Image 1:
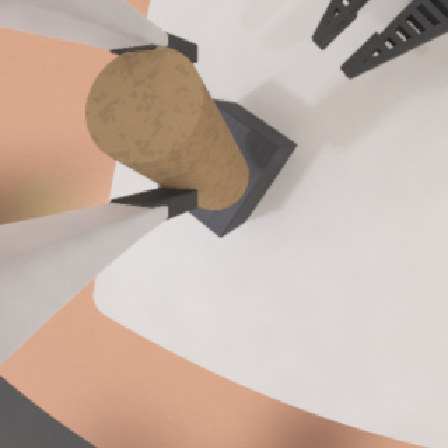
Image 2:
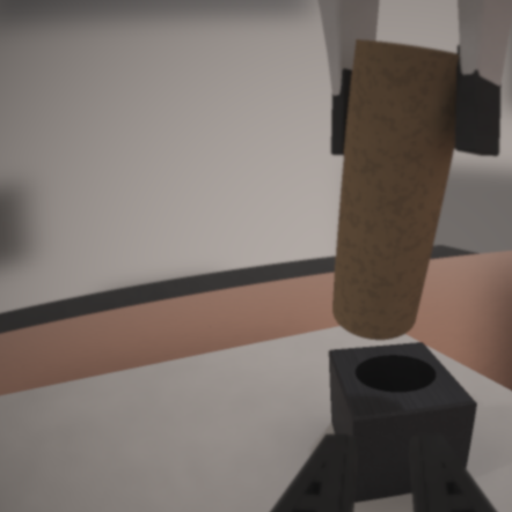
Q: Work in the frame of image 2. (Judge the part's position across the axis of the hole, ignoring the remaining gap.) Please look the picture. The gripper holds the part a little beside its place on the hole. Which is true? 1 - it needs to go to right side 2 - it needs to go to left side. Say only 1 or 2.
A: 1

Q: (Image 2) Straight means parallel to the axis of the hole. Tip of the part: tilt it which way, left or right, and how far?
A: 6° to the right

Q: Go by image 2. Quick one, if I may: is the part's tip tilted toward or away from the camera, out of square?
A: Away

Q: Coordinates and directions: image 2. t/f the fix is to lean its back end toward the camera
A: false

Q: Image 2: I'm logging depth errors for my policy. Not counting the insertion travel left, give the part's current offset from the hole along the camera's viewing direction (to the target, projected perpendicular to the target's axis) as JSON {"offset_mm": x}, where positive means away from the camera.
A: {"offset_mm": -10}
